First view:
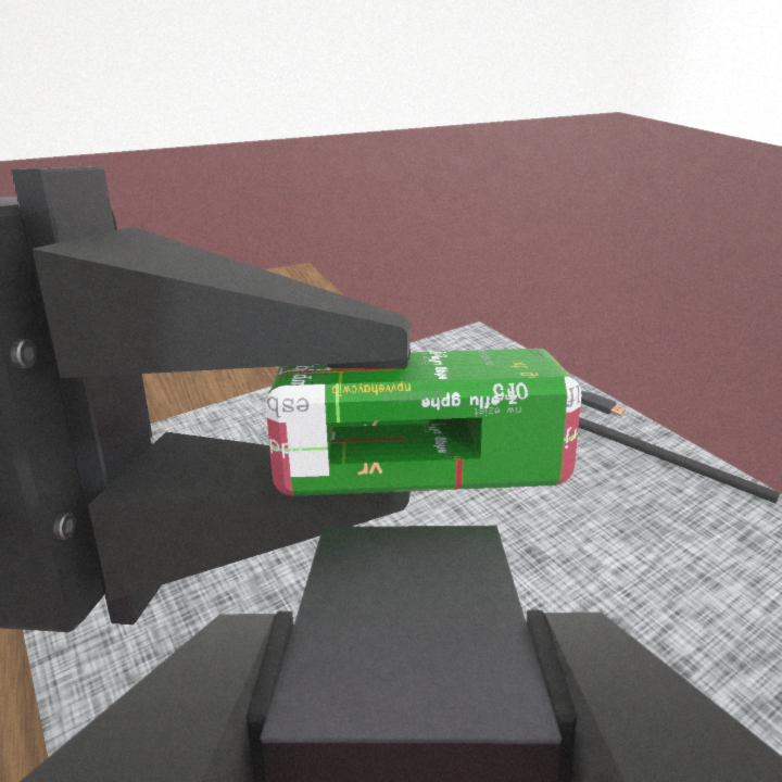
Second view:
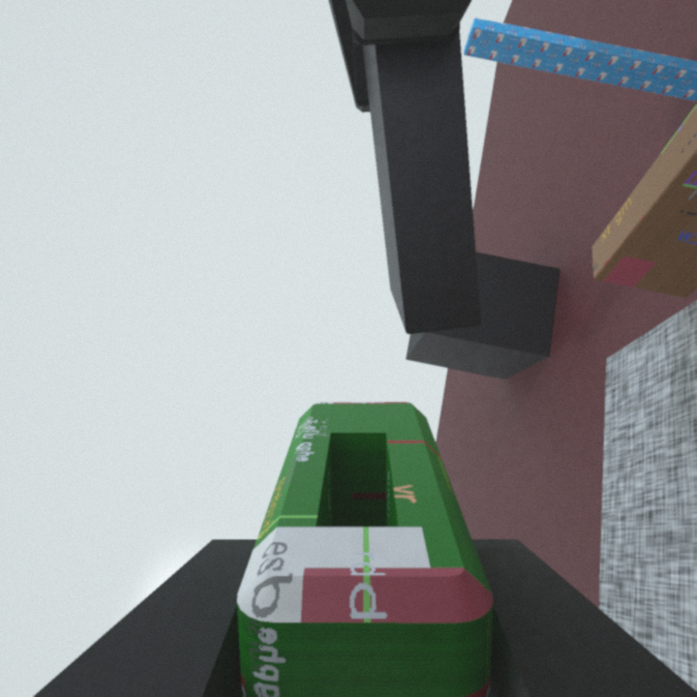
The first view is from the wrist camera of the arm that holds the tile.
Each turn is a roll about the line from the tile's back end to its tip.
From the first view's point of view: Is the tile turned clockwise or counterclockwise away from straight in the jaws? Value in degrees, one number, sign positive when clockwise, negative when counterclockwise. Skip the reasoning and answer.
-0.1
